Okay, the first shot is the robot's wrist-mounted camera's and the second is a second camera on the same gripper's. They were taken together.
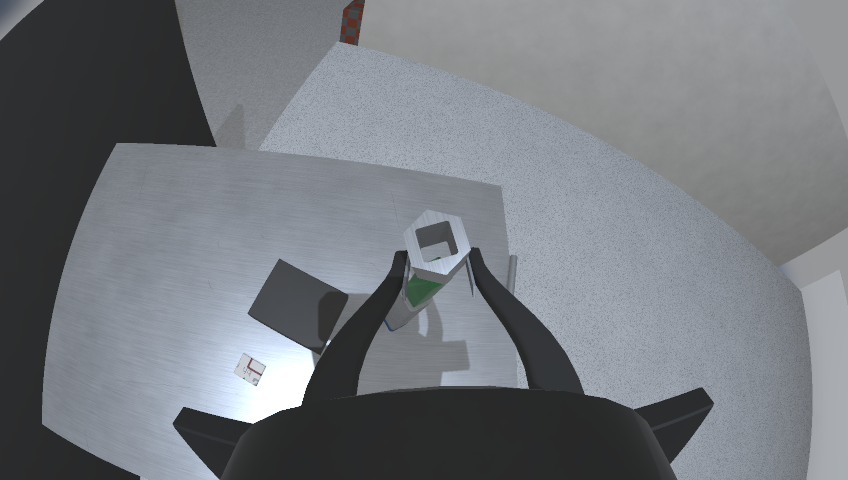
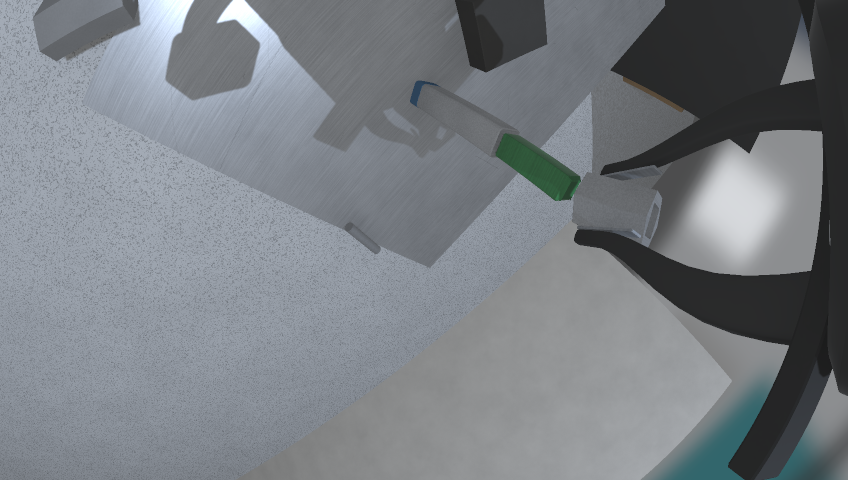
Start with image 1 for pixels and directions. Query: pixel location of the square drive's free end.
(436, 271)
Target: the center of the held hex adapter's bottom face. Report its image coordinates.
(437, 258)
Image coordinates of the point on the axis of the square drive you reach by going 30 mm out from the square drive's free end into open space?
(458, 246)
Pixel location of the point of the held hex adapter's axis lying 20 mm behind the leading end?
(436, 248)
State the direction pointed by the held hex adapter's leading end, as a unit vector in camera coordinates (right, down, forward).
[0.05, 0.24, 0.97]
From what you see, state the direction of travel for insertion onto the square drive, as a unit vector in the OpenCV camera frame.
[-0.25, 0.41, 0.88]
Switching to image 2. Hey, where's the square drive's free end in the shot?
(571, 190)
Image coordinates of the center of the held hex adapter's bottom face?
(585, 200)
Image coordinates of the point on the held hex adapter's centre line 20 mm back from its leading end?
(626, 212)
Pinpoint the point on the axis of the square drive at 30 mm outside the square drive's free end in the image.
(624, 234)
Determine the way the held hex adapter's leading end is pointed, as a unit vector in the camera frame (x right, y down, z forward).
[-0.58, -0.32, 0.75]
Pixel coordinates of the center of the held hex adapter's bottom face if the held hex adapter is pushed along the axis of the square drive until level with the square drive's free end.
(574, 192)
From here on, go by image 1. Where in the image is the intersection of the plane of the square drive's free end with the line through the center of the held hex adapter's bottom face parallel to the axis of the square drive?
(433, 262)
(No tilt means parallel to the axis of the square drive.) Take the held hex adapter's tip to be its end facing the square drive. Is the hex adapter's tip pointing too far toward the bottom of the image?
No
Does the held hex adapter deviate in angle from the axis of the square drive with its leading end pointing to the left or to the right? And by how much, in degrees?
right, 17°
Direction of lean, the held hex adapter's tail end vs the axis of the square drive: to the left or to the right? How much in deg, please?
left, 17°
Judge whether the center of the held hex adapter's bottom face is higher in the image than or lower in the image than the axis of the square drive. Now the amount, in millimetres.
higher, 4.2 mm
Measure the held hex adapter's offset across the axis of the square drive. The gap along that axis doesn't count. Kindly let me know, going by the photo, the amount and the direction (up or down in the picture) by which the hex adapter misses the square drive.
Up, 4.2 mm
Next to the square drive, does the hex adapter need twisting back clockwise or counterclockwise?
counterclockwise
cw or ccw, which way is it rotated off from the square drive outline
cw
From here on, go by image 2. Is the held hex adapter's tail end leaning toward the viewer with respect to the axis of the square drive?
yes
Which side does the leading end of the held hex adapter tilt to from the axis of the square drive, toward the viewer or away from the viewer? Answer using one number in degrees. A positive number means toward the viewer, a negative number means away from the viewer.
-7
